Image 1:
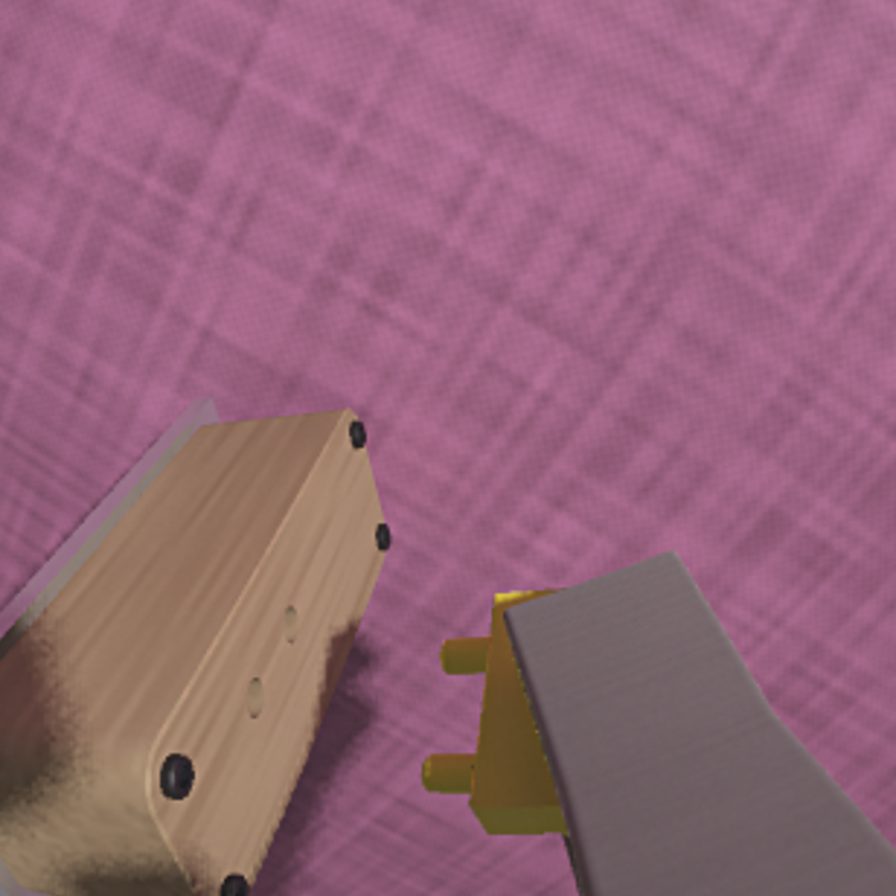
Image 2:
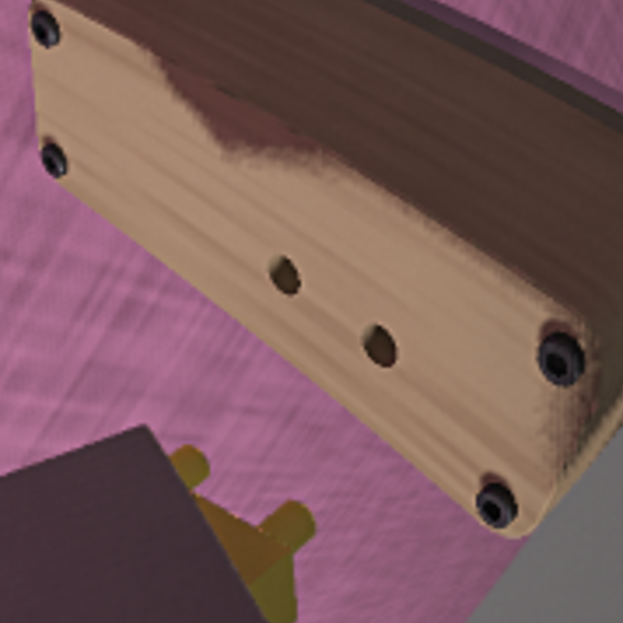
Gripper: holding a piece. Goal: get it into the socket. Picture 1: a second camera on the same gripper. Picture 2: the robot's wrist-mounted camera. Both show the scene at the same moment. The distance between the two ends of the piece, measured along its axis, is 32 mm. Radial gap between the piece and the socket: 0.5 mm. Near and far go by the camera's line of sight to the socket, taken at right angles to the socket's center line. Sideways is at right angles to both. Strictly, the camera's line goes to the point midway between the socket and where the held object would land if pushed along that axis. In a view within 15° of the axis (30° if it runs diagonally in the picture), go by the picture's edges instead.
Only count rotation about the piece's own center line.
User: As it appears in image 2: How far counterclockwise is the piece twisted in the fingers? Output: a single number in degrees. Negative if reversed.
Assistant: +10
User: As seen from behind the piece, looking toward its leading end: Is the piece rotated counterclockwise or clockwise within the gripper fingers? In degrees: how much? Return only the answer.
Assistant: 10° counterclockwise
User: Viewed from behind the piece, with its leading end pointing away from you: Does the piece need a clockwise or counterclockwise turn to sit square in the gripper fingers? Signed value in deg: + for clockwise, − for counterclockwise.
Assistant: +10
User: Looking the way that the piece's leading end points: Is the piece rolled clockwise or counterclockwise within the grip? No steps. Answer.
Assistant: Counterclockwise
